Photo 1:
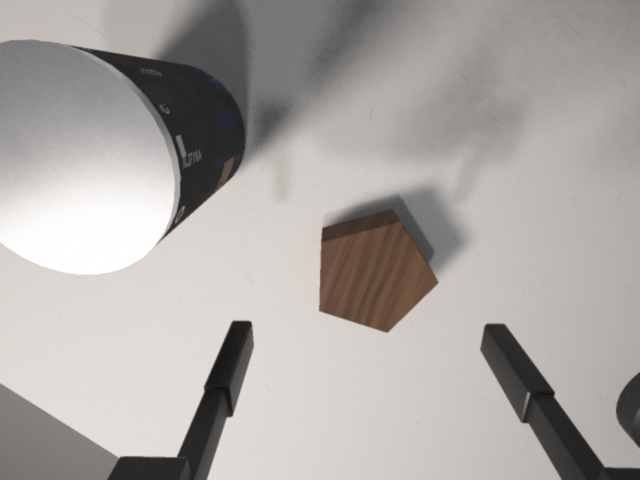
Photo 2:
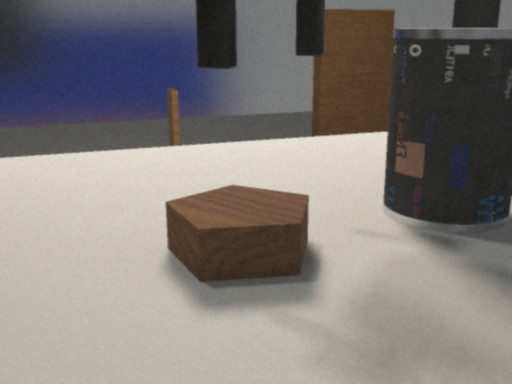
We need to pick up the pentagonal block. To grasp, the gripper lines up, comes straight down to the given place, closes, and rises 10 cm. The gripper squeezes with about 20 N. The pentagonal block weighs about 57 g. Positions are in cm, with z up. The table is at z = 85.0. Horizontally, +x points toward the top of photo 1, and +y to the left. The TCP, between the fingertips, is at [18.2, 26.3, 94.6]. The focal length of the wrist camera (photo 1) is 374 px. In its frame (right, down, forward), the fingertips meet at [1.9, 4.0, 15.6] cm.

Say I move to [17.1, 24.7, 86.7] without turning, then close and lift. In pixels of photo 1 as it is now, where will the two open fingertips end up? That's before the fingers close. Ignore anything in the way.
[303, 273] and [457, 274]

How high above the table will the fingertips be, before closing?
1.7 cm

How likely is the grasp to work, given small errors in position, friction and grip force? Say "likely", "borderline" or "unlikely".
likely
